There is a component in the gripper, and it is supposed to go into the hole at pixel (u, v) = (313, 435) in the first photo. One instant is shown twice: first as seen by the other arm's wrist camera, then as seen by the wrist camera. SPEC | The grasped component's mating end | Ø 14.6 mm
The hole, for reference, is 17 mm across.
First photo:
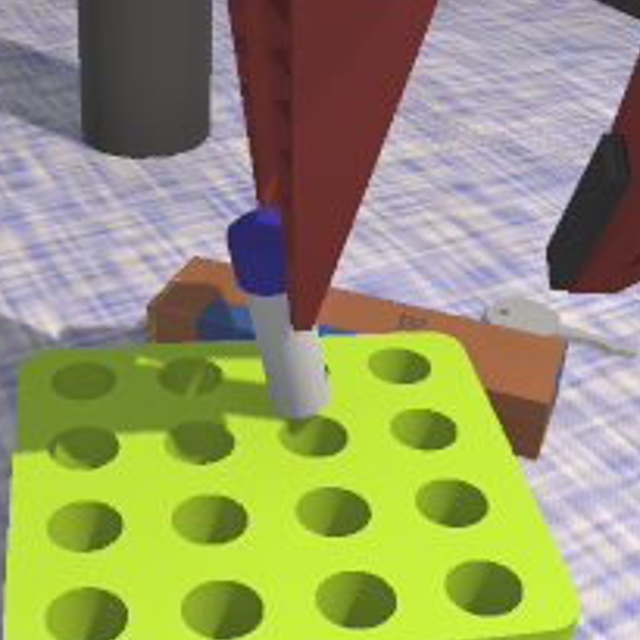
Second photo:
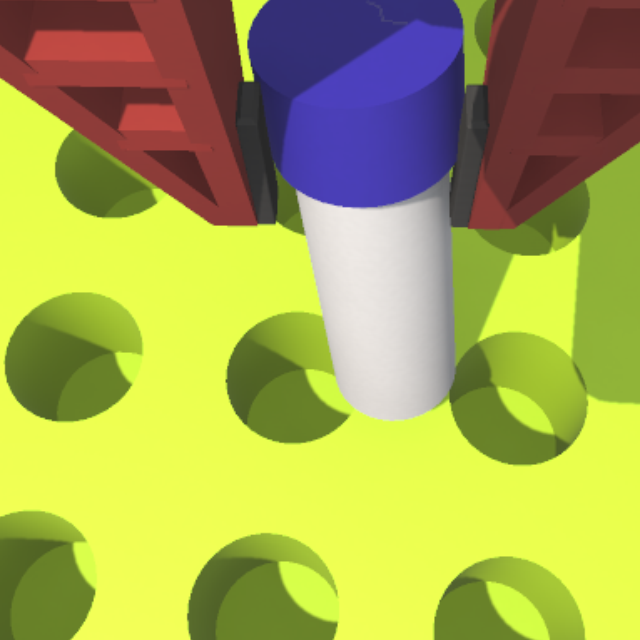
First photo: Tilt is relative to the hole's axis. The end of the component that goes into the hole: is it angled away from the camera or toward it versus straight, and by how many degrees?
Away from the camera, 9°

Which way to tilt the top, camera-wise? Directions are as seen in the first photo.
Away from the camera.

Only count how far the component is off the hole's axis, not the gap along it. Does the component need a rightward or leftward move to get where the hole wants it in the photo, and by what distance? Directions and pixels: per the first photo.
Rightward, 3.6 mm

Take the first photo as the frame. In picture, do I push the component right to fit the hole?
Yes

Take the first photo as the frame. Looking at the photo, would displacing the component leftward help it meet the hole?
No

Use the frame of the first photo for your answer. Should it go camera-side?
Yes.

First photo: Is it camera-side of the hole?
No.

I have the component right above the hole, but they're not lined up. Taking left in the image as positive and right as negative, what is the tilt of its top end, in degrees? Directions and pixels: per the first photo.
11°

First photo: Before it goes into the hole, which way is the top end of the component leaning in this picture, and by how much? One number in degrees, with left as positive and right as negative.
11°

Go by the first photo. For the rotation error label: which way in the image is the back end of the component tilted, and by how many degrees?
Left, 11°
